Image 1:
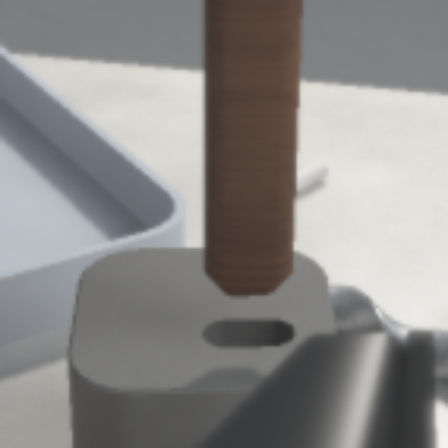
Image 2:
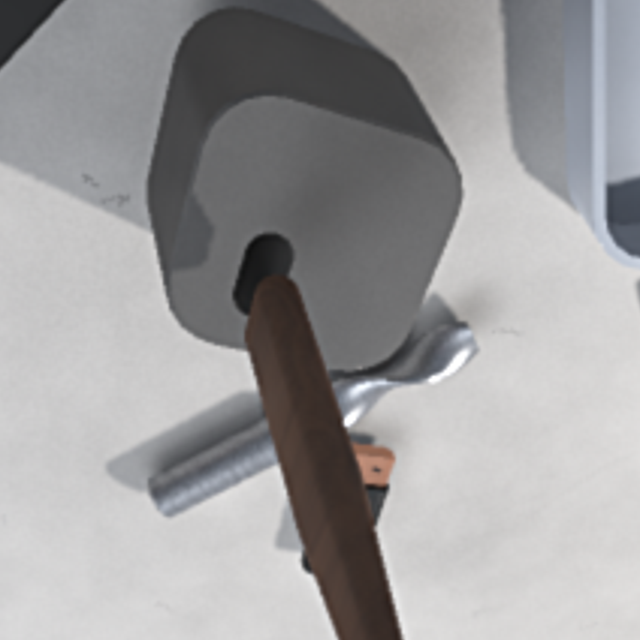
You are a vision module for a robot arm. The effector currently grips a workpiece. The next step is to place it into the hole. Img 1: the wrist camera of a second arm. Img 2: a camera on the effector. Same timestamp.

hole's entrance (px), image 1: x=249, y=333
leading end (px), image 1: x=248, y=289
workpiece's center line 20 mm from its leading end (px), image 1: x=250, y=189
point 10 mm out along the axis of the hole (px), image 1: x=249, y=286
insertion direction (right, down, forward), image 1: [-0.09, 0.88, 0.46]
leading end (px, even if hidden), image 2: x=267, y=303
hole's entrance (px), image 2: x=263, y=276
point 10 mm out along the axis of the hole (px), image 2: x=272, y=305
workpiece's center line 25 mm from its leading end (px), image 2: x=293, y=385
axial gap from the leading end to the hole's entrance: 10 mm
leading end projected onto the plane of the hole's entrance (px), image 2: x=258, y=273
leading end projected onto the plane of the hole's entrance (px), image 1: x=248, y=335
